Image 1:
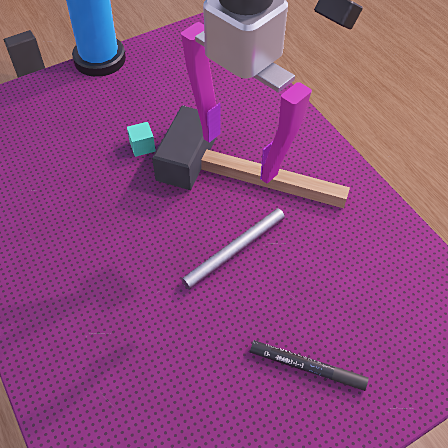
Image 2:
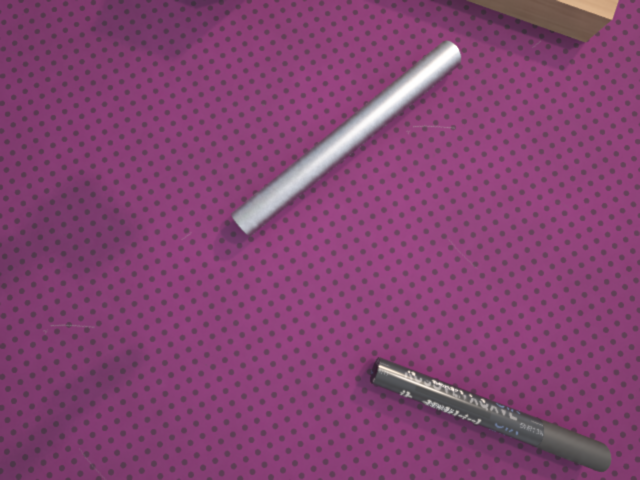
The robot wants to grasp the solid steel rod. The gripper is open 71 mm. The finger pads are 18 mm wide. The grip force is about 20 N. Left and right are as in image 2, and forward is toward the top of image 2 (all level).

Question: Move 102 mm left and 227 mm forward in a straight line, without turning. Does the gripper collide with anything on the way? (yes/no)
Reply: no
